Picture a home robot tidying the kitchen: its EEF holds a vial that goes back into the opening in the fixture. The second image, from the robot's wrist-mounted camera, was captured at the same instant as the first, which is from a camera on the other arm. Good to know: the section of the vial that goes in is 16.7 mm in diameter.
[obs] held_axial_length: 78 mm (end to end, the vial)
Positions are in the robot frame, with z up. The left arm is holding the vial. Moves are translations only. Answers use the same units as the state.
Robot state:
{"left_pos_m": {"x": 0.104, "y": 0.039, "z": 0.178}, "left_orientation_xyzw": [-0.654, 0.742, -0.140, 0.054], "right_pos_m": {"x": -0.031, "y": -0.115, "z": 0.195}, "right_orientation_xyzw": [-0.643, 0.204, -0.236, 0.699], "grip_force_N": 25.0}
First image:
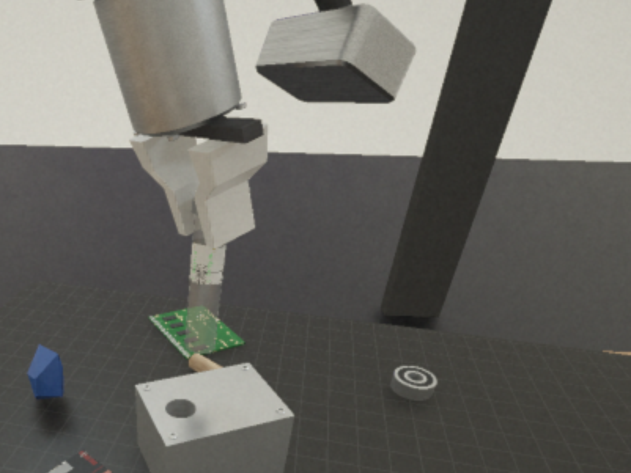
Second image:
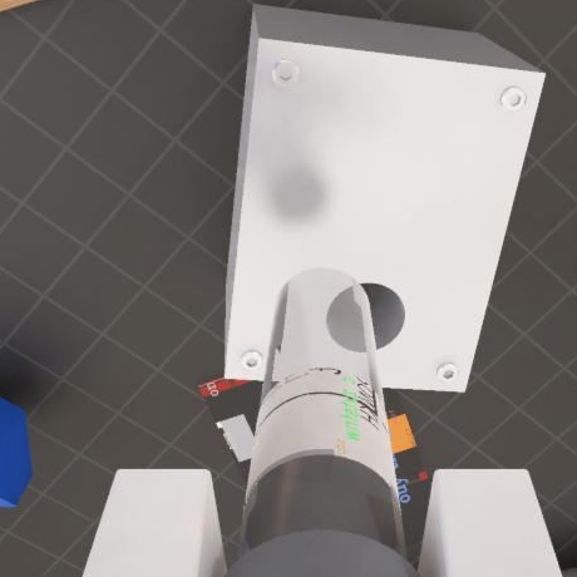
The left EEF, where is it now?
{"x": 0.104, "y": 0.039, "z": 0.178}
